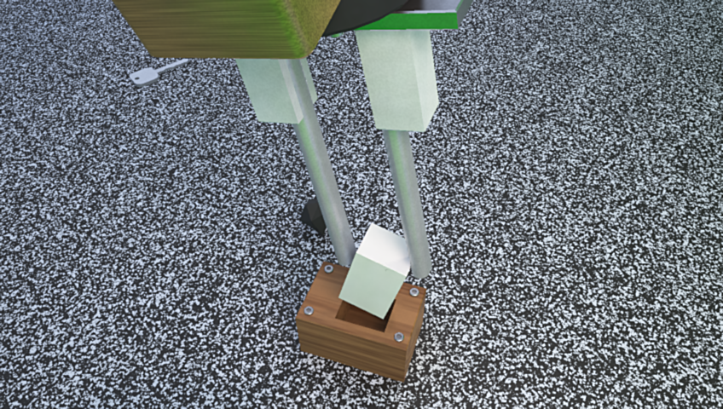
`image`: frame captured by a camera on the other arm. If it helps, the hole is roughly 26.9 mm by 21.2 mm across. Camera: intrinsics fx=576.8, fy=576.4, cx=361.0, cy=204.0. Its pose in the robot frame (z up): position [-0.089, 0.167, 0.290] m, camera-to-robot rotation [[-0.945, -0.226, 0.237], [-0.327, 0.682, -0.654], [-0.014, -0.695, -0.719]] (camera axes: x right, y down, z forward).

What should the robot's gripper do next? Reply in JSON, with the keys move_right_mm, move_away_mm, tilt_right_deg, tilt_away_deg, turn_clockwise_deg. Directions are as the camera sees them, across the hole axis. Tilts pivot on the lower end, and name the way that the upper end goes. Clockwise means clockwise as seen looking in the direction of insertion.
{"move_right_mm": -0.9, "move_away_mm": -2.1, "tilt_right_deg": -13, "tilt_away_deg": 6, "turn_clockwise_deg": -2}
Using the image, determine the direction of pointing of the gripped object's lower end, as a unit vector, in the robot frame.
[0.25, -0.02, -0.97]
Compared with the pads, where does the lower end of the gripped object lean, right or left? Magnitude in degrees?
26.1° left
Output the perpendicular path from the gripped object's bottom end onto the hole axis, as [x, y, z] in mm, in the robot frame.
[0.2, 2.3, 0.0]
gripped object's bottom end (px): (367, 293)
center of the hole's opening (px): (365, 308)
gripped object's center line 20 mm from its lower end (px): (376, 273)
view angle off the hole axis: 33.8°
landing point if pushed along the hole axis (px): (367, 305)
